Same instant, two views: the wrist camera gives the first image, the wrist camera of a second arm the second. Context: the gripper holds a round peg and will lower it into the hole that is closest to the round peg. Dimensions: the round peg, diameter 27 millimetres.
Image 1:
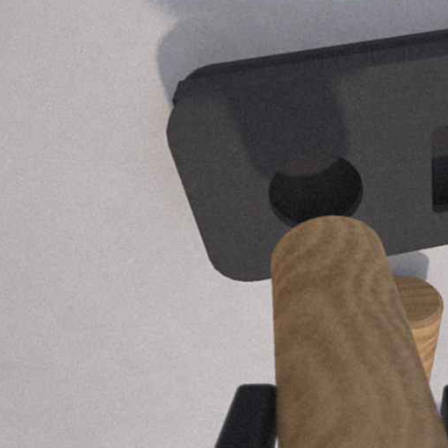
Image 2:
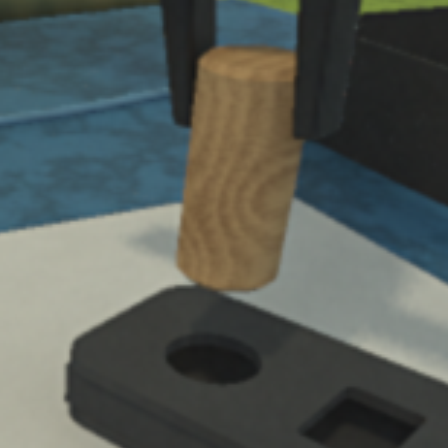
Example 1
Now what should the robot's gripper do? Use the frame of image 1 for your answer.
It's lined up and straight, so slide it straight in.
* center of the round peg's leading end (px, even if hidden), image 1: [327, 256]
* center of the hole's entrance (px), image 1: [316, 194]
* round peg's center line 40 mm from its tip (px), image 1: [355, 407]
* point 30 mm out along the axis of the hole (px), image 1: [329, 264]
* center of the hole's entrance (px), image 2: [212, 357]
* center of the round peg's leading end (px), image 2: [225, 272]
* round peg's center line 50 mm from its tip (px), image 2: [254, 82]
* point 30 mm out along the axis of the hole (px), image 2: [227, 261]
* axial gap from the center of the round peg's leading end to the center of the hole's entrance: 26.9 mm
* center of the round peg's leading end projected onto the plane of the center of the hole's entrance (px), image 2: [212, 358]
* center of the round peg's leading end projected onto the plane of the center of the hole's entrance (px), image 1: [316, 194]
